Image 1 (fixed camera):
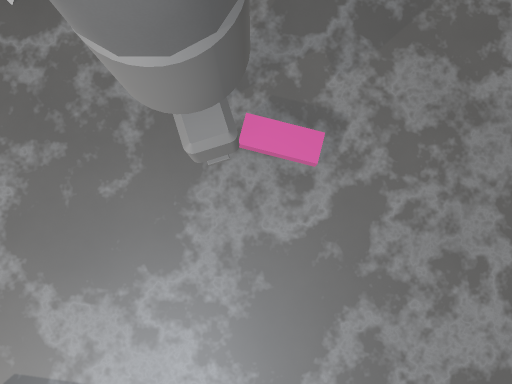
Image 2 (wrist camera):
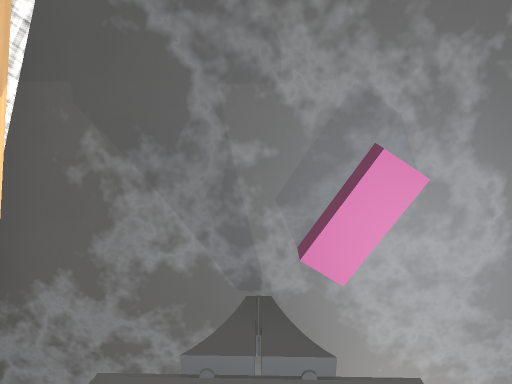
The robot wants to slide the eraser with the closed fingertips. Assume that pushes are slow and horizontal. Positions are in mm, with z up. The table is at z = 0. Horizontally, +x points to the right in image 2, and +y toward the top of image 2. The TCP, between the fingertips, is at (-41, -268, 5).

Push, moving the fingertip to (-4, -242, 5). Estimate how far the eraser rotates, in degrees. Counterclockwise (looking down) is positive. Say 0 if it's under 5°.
16

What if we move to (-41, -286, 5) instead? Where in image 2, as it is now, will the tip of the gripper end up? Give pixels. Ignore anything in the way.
(258, 336)
